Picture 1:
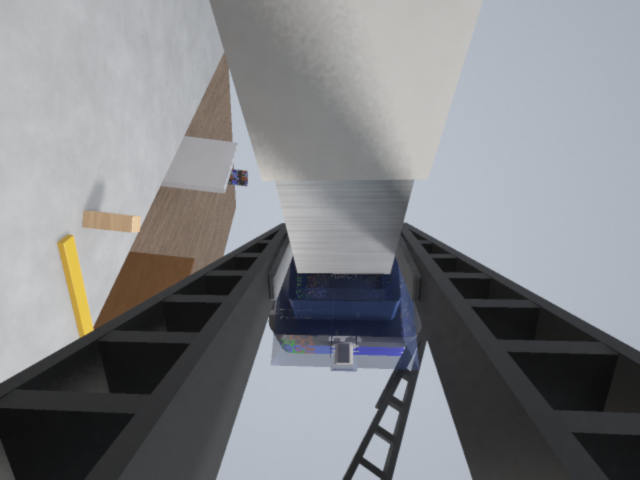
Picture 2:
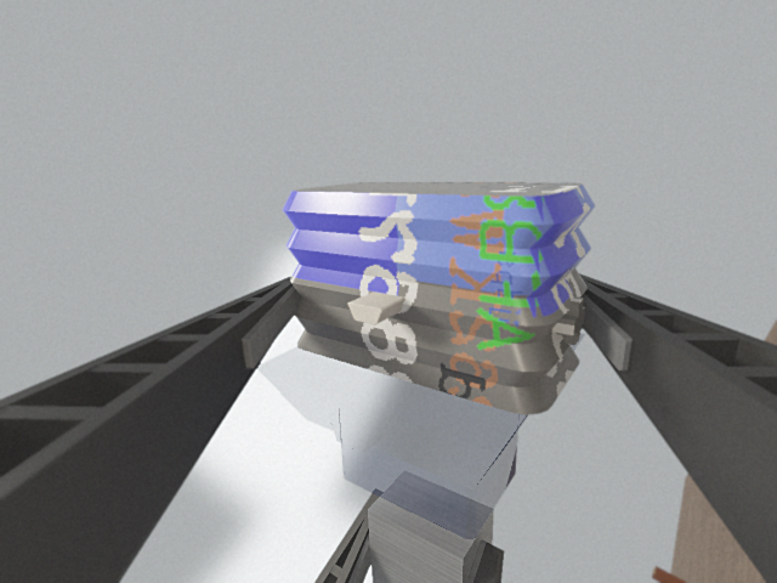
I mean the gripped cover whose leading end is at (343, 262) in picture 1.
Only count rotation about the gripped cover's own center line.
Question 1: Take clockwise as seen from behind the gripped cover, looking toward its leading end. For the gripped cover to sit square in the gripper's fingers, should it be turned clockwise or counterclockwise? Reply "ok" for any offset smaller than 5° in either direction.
counterclockwise
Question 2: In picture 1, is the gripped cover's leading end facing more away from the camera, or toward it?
toward
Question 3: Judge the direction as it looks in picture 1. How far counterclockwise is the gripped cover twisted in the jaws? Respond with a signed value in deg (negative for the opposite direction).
30
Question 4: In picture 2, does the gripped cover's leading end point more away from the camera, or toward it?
away
